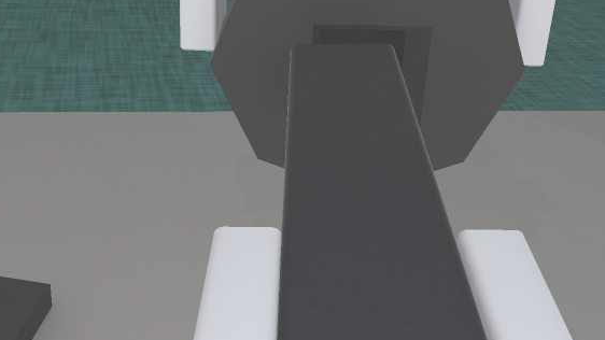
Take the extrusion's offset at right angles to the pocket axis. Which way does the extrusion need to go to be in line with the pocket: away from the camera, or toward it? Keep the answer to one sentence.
It needs to go away from the camera.
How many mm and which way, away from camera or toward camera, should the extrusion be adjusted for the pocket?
2 mm away from the camera.
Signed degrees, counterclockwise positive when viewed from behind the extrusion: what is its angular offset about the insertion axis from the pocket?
+2
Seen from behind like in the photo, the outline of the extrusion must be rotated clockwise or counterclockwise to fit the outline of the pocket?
clockwise
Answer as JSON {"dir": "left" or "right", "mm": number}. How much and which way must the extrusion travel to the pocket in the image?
{"dir": "right", "mm": 6}
